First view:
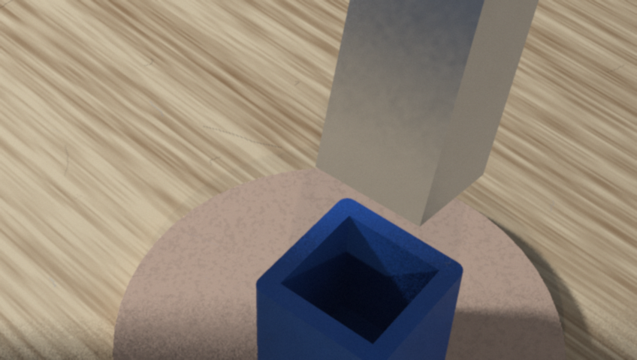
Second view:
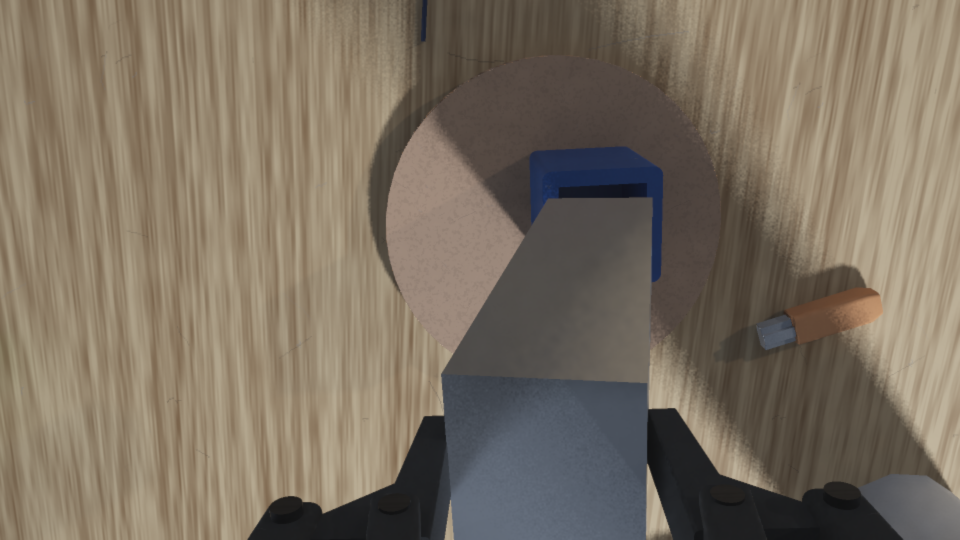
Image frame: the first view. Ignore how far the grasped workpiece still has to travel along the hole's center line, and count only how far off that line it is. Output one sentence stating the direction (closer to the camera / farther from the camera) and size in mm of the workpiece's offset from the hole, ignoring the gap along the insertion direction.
The workpiece is 5.0 mm farther from the camera.

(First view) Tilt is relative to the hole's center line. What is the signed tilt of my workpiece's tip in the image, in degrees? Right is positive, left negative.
-7°

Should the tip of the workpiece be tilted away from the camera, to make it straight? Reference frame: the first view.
Yes

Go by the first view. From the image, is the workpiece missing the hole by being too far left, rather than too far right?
No

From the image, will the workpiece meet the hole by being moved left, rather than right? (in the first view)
Yes

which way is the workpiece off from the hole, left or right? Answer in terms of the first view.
right
